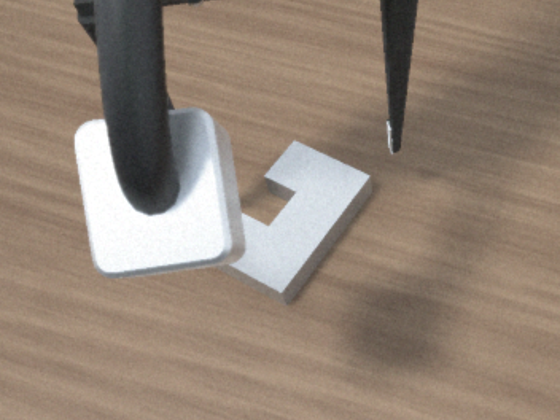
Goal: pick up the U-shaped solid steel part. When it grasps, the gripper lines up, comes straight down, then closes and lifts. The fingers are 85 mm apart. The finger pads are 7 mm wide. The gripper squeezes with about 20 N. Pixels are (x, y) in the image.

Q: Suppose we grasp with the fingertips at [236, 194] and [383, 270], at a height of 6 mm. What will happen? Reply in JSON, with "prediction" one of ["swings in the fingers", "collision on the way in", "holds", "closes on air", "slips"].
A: {"prediction": "holds"}
